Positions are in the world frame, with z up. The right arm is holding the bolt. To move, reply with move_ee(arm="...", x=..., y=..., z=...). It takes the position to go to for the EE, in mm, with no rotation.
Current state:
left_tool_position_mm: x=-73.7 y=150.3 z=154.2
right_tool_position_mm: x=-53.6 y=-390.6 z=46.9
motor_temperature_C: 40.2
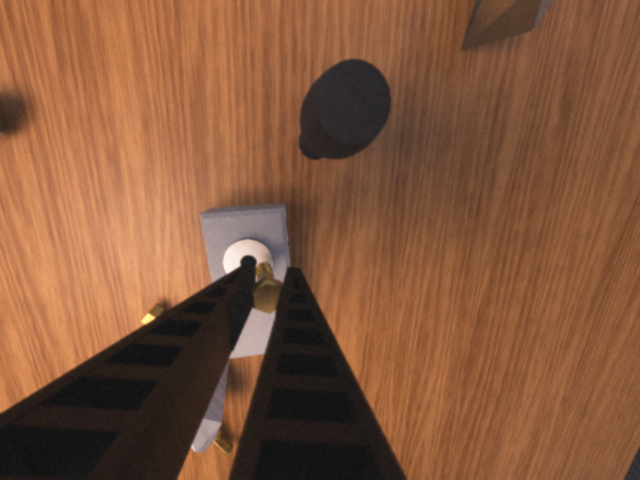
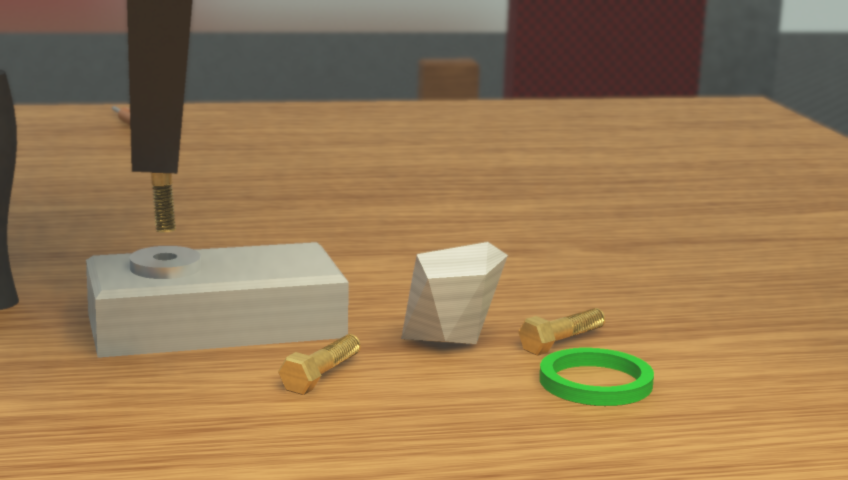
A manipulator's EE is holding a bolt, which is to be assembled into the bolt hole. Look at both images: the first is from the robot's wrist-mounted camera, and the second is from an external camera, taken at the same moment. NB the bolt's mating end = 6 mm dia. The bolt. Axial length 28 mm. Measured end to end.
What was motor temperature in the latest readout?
40.2 C
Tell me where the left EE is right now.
x=-73.7 y=150.3 z=154.2
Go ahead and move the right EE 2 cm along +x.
move_ee(arm="right", x=-33.6, y=-390.6, z=46.9)
